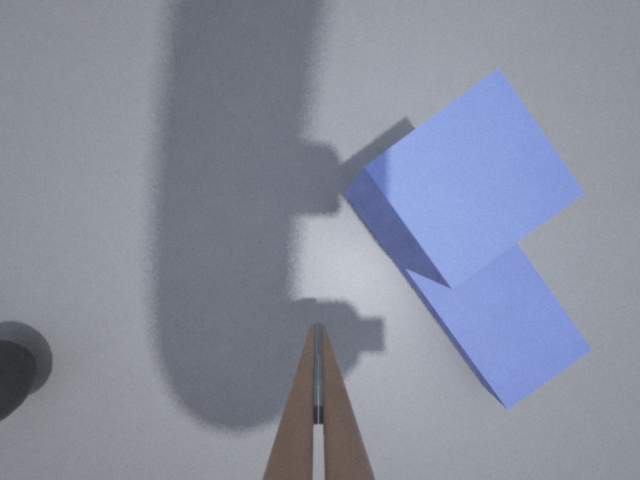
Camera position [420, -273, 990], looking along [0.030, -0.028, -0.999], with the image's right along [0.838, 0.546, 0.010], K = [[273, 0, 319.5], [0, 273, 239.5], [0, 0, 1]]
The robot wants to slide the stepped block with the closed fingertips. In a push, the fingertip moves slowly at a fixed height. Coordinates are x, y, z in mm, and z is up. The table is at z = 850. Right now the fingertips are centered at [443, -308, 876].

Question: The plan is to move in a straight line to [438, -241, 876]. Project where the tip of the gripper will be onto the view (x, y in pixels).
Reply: [395, 188]

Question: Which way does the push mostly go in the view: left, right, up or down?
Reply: up

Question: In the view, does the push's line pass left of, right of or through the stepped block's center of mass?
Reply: Left of it

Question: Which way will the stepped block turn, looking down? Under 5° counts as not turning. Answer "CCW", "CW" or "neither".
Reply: CW
